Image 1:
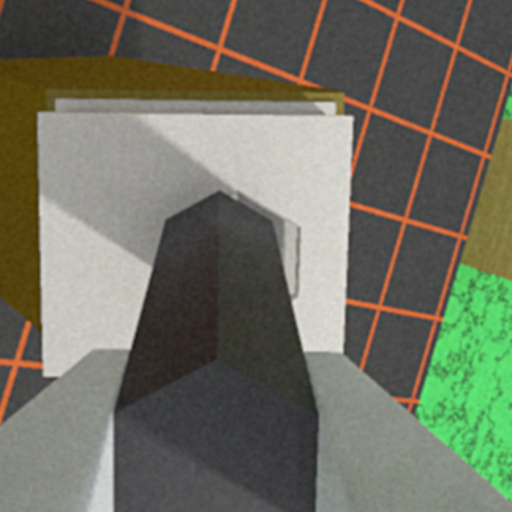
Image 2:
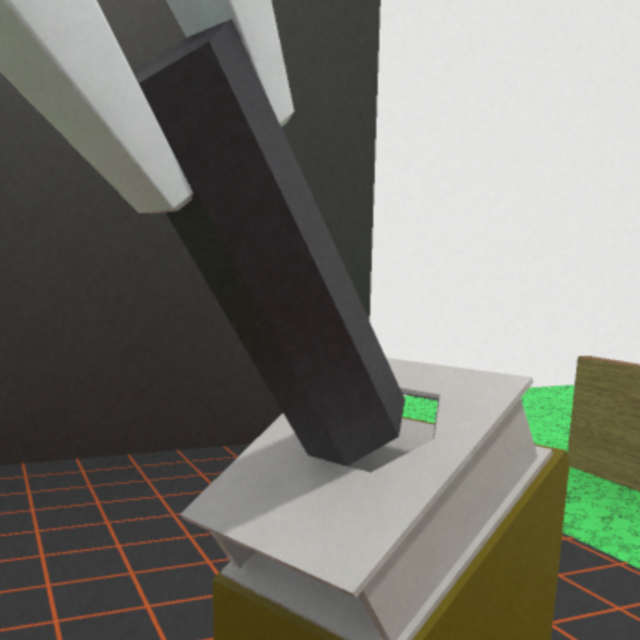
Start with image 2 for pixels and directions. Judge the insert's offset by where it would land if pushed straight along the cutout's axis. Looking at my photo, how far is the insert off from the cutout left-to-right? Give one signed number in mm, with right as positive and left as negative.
-5.4 mm

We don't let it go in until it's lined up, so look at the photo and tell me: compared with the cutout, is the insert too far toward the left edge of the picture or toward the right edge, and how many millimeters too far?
Toward the left edge, 5.4 mm

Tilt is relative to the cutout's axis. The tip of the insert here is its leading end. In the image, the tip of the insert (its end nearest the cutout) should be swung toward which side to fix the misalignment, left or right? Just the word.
left
